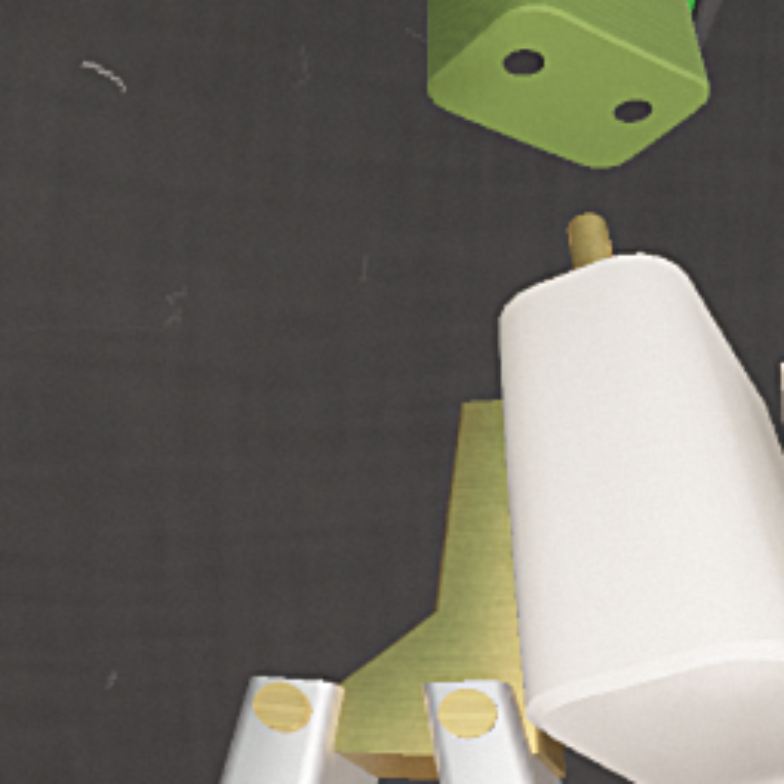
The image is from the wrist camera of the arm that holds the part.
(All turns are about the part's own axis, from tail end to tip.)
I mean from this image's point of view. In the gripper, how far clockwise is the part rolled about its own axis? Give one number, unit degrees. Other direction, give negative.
-16

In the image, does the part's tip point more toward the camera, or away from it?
away

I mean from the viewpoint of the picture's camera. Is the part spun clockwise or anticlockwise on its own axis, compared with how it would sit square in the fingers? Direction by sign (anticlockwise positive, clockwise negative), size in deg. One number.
16

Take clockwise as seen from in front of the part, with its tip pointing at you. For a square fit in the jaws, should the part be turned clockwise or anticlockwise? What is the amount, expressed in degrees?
anticlockwise, 16°

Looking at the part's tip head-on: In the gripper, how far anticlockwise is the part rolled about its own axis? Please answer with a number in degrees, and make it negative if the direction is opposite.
-16
